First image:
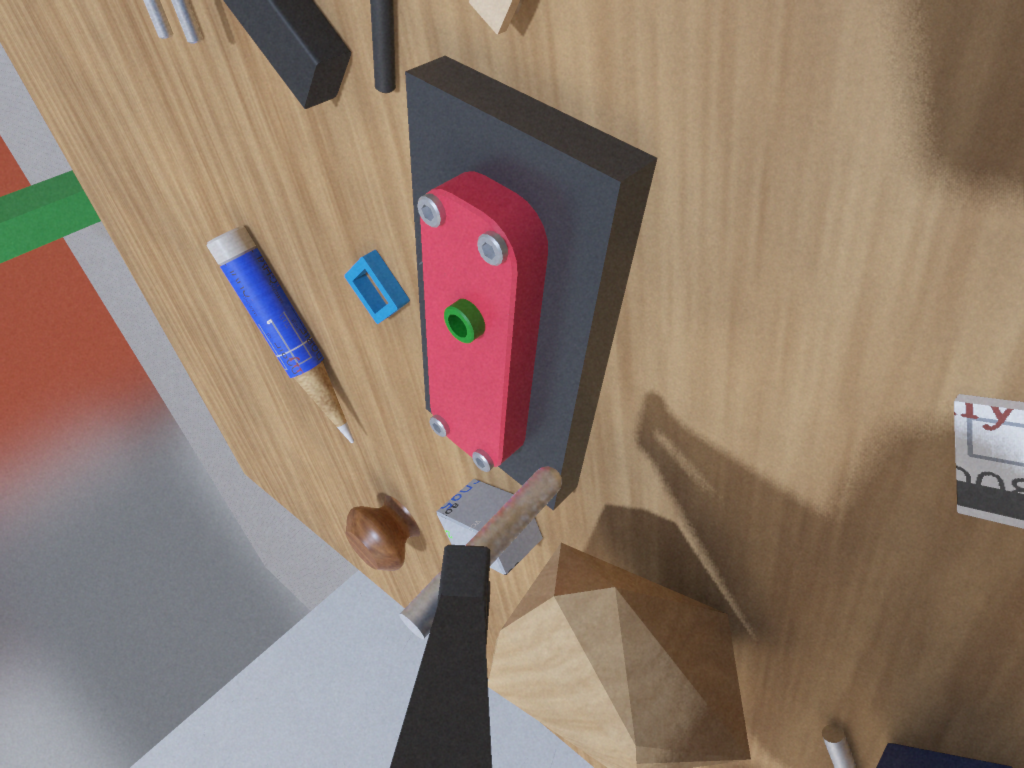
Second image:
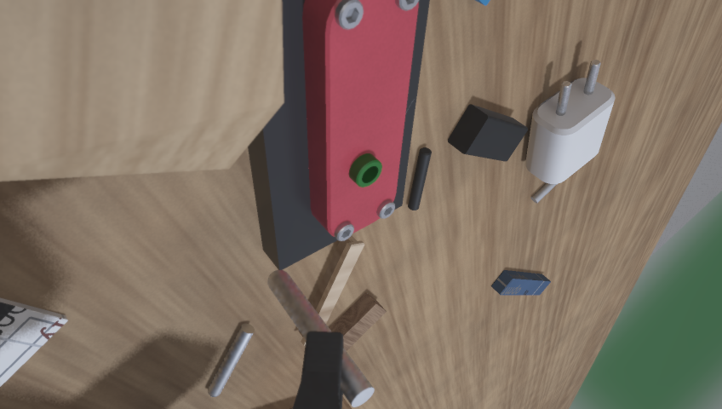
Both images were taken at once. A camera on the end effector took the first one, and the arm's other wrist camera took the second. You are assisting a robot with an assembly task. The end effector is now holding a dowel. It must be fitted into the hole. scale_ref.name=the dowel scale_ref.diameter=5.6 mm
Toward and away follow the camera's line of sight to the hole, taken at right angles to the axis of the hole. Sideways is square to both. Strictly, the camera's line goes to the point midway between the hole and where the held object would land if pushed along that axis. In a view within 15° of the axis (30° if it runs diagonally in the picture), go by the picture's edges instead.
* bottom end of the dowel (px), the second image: (274, 274)
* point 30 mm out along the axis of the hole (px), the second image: (439, 238)
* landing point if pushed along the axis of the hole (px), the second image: (244, 236)
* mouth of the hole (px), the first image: (457, 326)
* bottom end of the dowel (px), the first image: (555, 472)
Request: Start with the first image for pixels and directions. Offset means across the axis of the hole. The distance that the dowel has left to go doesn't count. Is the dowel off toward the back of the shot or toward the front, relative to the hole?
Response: Toward the front
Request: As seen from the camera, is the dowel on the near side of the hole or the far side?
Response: near
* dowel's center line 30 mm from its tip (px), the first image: (447, 588)
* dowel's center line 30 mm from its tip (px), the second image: (340, 365)
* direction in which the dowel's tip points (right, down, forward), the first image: [0.64, -0.59, 0.50]
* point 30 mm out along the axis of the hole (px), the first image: (353, 398)
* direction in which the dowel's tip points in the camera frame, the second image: [-0.57, -0.57, 0.59]
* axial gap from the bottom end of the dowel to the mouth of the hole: 15 mm
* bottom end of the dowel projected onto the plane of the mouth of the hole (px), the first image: (602, 427)
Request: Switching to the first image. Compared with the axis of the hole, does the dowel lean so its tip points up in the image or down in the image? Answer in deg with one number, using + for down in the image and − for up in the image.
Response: -3
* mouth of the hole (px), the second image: (370, 174)
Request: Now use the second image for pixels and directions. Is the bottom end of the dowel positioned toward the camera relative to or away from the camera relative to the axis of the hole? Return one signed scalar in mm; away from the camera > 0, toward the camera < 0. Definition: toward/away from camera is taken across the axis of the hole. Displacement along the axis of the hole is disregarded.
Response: -18
